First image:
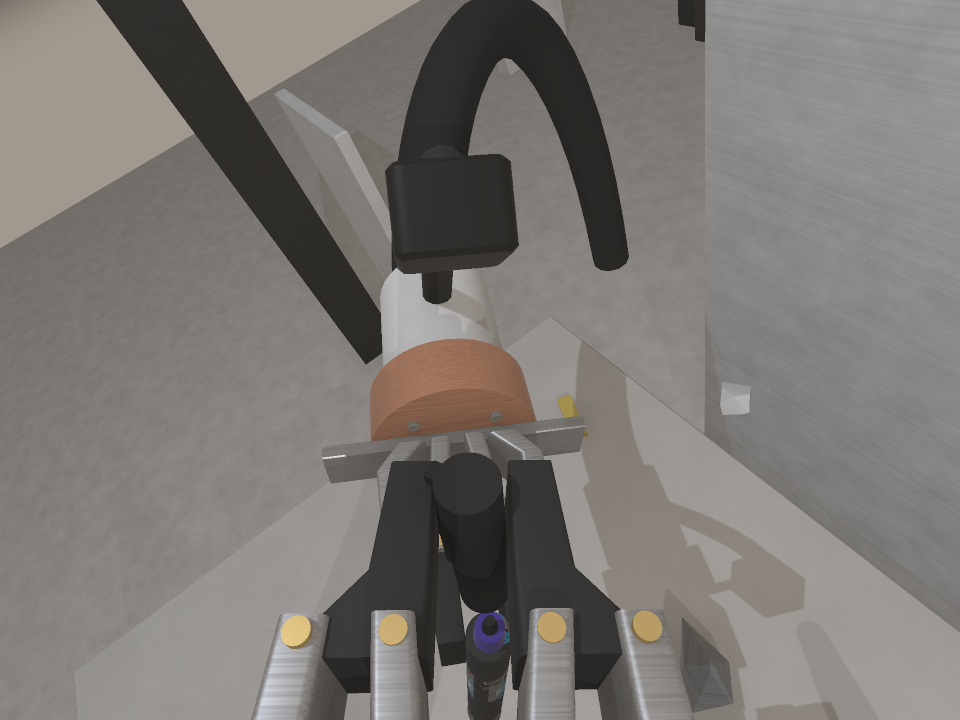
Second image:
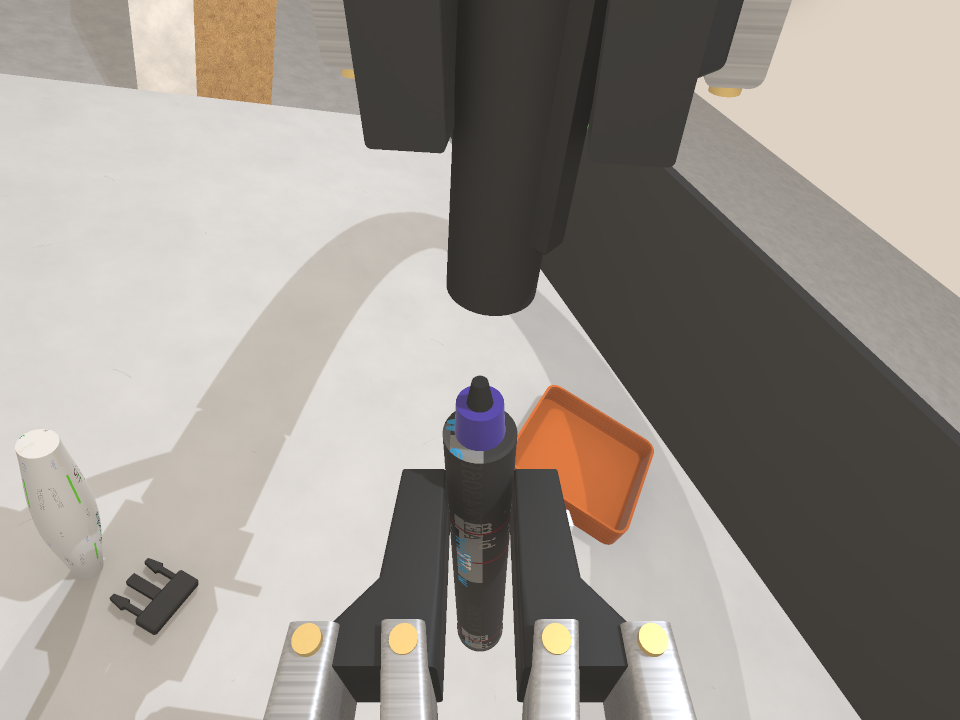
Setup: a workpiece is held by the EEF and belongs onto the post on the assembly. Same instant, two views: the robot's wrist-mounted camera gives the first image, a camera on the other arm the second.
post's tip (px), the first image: (490, 620)
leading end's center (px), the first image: (484, 587)
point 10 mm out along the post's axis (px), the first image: (491, 608)
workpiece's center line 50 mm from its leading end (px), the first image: (468, 488)
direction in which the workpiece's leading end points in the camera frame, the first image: [0.07, 0.67, 0.74]
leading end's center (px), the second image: (491, 287)
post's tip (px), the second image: (480, 381)
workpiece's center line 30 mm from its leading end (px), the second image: (516, 62)
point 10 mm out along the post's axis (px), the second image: (480, 339)
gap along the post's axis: 21.5 mm
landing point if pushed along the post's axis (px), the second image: (489, 388)
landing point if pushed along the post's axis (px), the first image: (483, 615)
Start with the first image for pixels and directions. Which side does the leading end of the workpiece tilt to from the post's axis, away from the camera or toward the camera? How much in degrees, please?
away, 1°
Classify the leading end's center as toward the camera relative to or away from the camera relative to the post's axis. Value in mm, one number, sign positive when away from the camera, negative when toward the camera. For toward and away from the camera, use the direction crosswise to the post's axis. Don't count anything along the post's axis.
1.1
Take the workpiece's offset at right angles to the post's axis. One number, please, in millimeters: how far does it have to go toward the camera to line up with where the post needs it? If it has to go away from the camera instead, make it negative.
+1.1 mm
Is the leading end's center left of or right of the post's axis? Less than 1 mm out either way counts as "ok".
left
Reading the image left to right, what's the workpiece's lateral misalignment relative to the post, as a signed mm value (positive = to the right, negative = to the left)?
-1.9 mm
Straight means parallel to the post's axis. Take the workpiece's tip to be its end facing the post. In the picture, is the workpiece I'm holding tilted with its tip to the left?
No
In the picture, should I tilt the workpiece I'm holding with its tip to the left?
Yes
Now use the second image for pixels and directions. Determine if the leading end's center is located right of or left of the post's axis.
right
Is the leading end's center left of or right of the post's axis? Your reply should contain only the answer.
right
